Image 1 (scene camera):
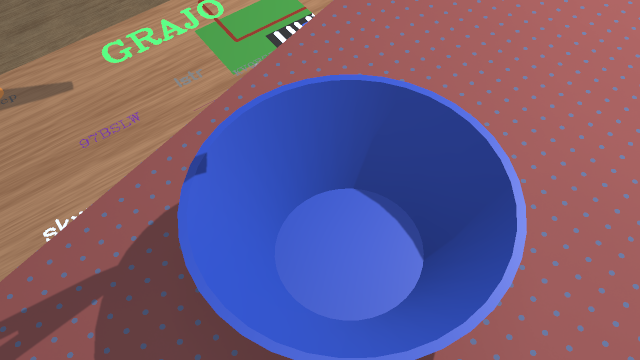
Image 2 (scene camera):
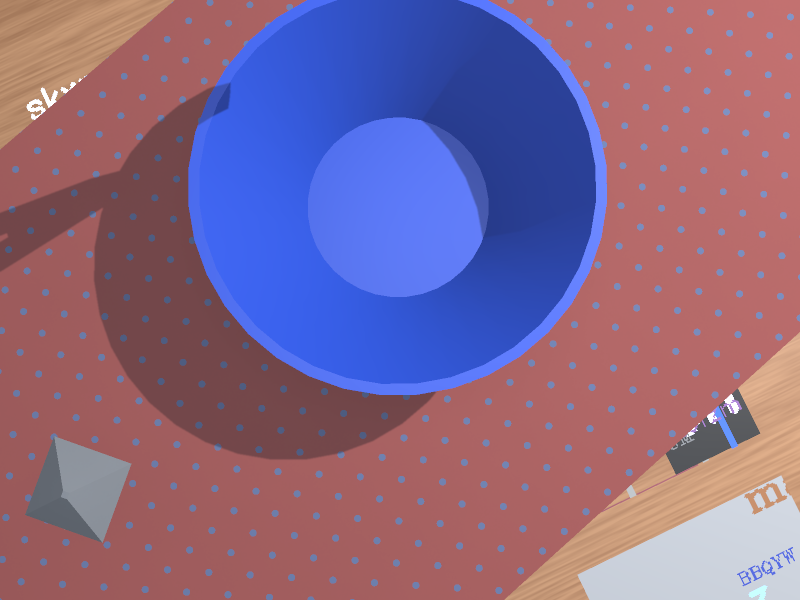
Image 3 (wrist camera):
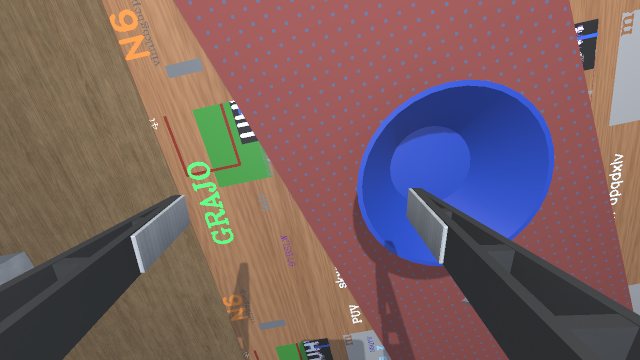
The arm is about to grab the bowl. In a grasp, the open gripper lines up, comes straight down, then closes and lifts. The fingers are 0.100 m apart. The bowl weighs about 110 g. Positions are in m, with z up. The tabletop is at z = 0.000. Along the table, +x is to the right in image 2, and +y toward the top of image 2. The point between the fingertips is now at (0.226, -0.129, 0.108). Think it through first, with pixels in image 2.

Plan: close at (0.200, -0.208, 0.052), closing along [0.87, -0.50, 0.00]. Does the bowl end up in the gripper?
Open fingertips: (135, 30) and (410, 186)
Their height above the table: 0.052 m
Way in: clear.
Between the pads: nothing. They close 0.005 m short of it.
Answer: No
